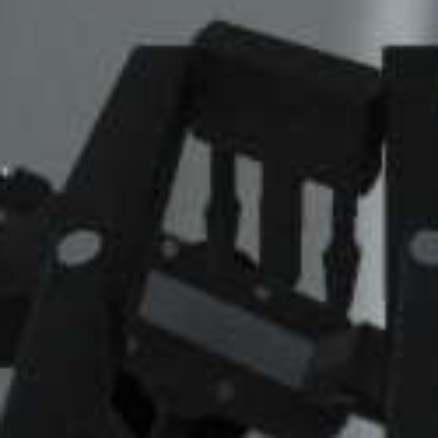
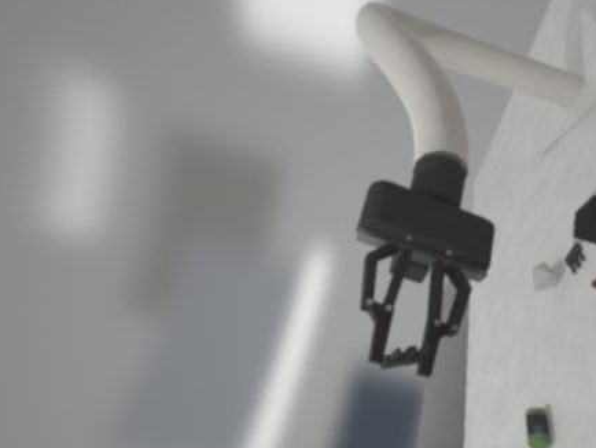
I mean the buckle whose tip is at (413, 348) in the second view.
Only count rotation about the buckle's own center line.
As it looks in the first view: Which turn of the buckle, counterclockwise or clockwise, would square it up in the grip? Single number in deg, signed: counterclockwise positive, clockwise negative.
23
